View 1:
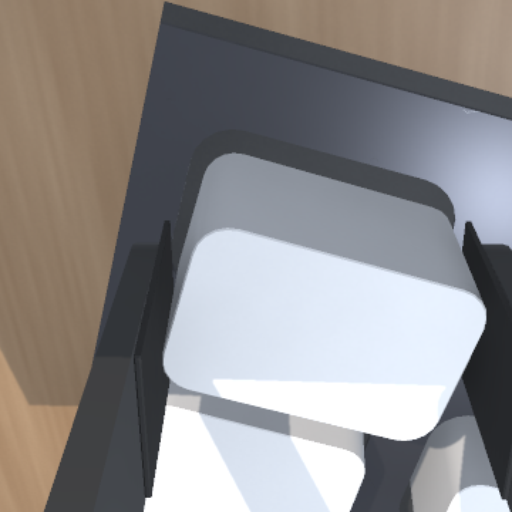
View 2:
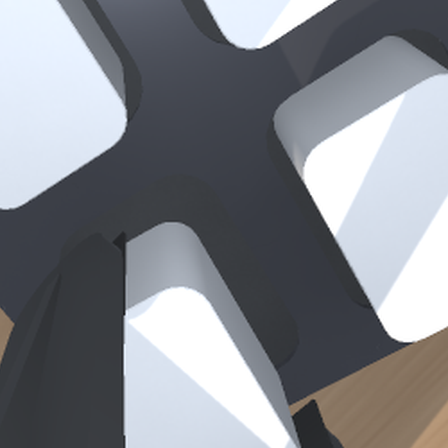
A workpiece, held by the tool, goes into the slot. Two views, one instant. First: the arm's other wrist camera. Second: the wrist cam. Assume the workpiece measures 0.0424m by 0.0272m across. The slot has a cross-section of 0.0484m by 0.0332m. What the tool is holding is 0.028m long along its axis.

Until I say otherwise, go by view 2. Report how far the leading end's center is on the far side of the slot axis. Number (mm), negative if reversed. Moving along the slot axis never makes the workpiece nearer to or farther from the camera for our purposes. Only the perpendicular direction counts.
1.2
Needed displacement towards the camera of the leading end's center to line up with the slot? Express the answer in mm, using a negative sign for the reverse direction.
1.2
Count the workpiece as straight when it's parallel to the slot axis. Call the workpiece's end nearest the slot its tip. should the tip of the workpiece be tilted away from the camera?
no
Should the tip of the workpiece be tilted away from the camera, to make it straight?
No
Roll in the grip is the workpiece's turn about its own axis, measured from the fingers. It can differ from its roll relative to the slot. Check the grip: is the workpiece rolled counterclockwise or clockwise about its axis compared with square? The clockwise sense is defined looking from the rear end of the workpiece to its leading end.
Clockwise
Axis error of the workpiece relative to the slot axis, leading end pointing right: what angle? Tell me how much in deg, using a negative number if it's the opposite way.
1
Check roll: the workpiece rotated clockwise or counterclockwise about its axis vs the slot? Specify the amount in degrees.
Clockwise, 2°
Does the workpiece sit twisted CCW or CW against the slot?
It sits twisted 2° CW.
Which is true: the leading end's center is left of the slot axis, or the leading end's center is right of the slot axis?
Left
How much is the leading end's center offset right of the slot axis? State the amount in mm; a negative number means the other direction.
-2.9
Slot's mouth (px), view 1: (309, 239)
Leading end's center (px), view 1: (313, 252)
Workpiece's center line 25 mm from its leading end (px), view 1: (320, 331)
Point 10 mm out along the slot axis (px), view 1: (307, 263)
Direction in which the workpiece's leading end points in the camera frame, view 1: [0.01, -0.50, 0.87]
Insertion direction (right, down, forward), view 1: [0.07, -0.48, 0.88]
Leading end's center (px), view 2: (173, 341)
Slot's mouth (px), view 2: (183, 303)
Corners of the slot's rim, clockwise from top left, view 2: (42, 252), (193, 157), (313, 350), (174, 423)
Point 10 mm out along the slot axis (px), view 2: (187, 328)
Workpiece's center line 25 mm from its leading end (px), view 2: (180, 414)
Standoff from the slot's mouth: 11.8 mm
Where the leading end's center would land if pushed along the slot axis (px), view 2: (169, 310)
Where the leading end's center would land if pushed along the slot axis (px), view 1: (314, 224)
